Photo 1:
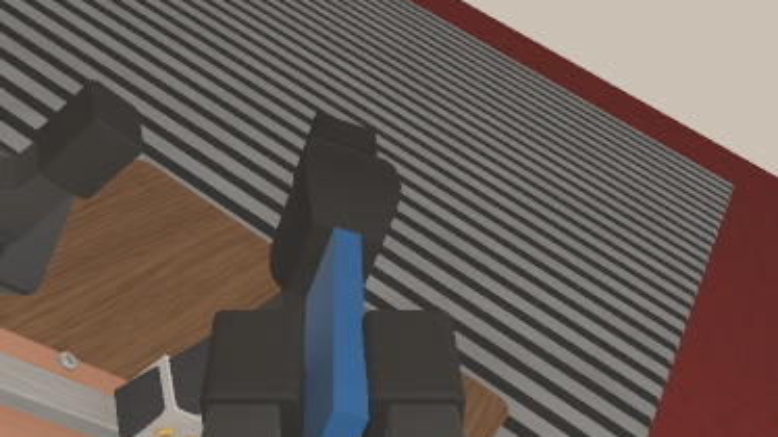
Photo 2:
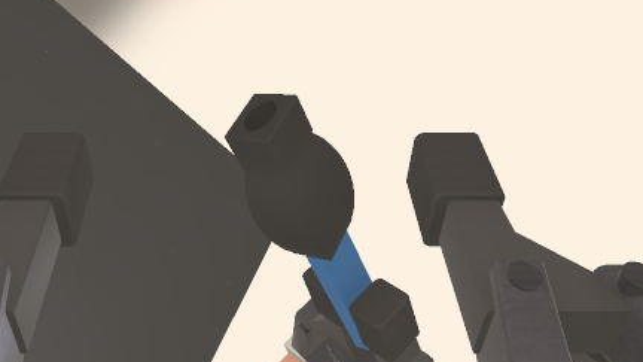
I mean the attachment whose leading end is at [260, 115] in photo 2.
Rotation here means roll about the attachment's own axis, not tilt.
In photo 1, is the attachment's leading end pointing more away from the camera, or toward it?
Away
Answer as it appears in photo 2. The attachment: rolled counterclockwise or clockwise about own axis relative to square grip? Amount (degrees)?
Counterclockwise, 19°
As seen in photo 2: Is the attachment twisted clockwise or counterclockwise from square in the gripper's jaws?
Counterclockwise
